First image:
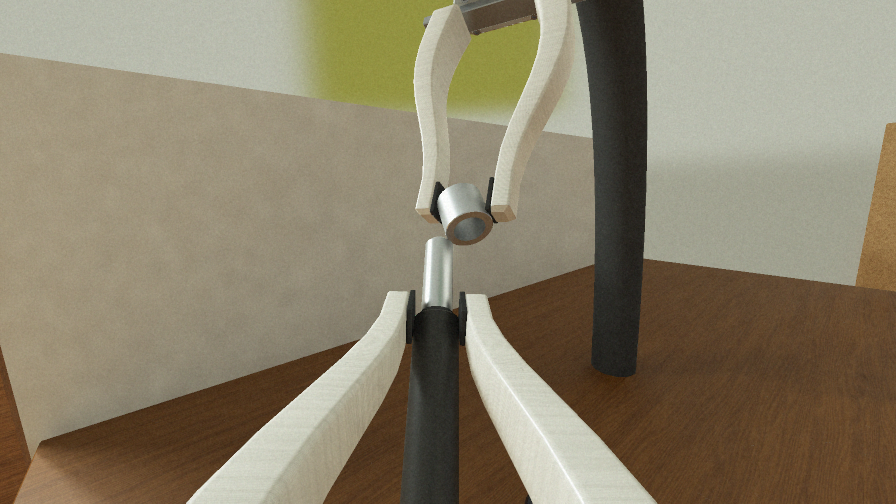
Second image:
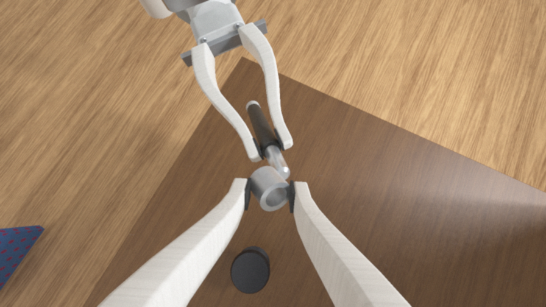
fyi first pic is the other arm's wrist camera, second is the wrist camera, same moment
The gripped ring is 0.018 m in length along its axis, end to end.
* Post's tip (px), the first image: [439, 241]
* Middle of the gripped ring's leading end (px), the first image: [469, 229]
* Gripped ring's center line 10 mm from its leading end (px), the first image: [463, 213]
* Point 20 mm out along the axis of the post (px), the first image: [440, 206]
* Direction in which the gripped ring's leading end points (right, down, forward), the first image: [0.22, 0.74, -0.64]
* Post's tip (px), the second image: [282, 176]
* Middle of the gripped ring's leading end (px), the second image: [263, 179]
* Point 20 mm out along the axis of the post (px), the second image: [291, 196]
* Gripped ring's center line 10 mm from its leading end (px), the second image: [270, 189]
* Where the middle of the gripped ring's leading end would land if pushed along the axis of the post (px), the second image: [262, 177]
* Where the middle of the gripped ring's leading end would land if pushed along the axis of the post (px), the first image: [469, 234]
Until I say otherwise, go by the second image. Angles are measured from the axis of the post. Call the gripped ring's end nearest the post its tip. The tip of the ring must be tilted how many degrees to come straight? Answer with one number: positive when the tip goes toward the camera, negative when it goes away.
-5.0°
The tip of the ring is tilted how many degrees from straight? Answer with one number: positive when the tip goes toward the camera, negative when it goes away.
+5.0°
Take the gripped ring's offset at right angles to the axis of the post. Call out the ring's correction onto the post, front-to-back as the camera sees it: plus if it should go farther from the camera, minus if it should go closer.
+5.0 mm
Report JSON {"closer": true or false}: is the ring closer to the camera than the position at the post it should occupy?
{"closer": true}
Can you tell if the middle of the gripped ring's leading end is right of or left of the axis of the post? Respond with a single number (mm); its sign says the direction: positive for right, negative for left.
-12.5
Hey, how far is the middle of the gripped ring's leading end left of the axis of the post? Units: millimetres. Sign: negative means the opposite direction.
12.5
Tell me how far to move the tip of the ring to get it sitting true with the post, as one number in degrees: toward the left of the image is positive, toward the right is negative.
-13.9°
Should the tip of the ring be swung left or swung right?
It should be swung right.
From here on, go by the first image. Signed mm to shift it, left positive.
12.4 mm
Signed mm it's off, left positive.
-12.4 mm
